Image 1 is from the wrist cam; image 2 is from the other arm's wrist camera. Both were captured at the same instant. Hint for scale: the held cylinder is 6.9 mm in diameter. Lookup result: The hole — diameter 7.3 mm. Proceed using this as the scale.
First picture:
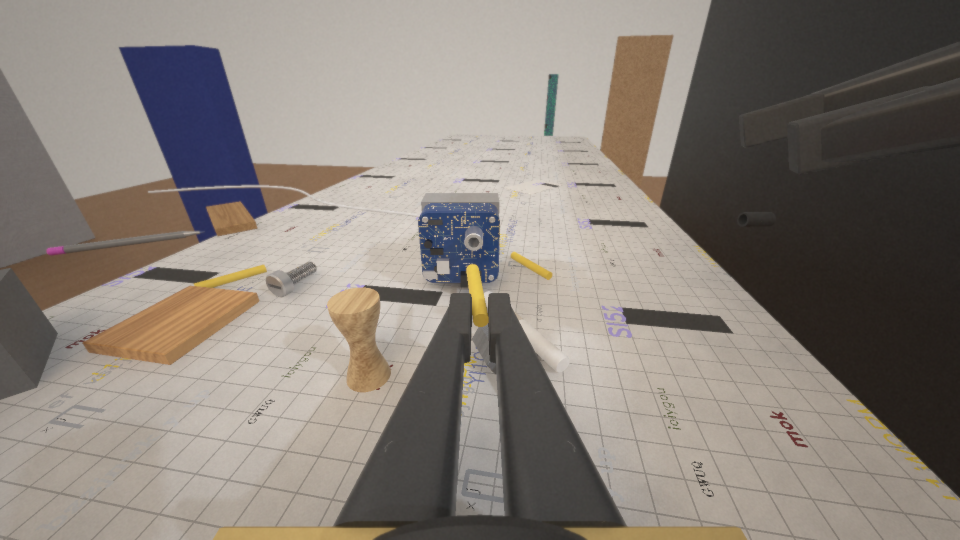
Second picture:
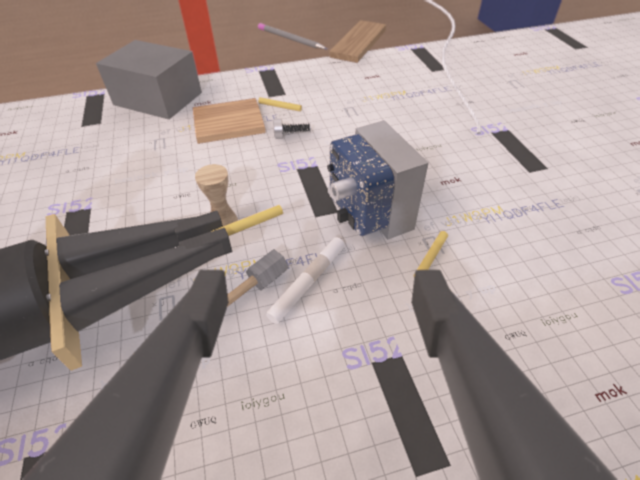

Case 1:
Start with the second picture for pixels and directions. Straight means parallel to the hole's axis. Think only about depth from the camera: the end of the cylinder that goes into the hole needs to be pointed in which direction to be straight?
Toward the camera

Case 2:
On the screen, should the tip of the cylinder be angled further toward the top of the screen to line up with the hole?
No
